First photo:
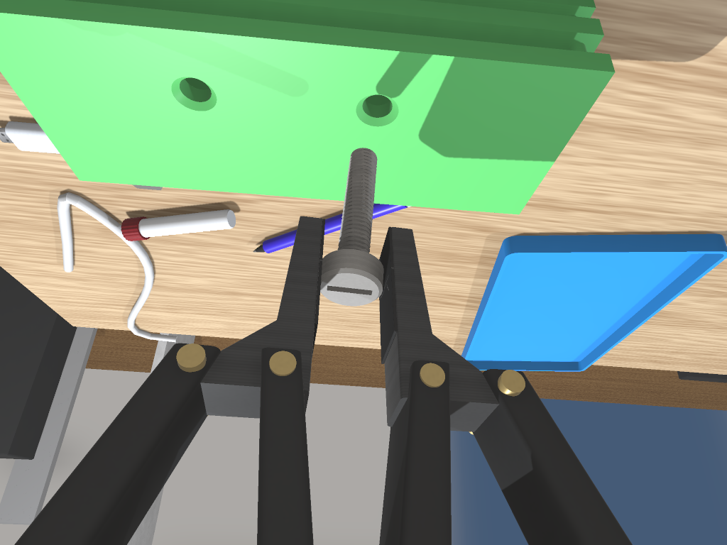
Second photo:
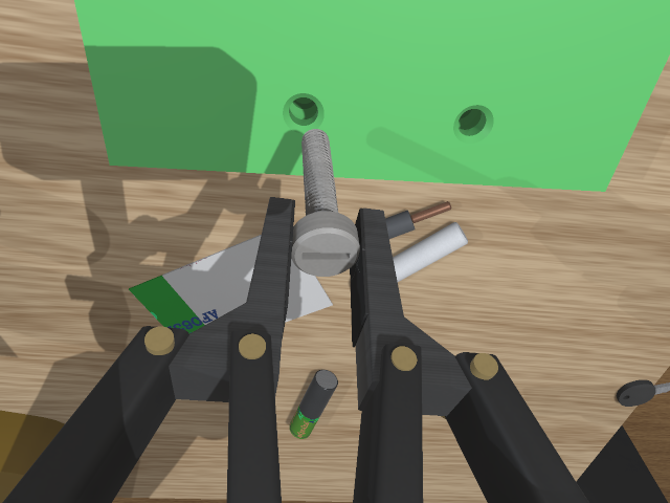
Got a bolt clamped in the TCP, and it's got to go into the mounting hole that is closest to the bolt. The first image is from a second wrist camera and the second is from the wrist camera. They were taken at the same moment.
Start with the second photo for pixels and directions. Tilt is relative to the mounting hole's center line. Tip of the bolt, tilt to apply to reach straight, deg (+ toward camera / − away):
-9°
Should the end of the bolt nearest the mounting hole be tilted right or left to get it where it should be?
right
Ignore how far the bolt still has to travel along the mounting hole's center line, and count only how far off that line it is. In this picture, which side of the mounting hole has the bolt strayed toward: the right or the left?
It has strayed toward the right.
